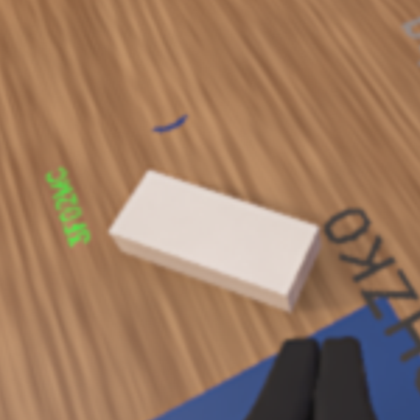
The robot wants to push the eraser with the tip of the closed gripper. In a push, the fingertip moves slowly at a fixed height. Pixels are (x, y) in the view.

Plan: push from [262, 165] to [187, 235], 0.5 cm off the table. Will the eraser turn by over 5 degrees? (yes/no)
yes
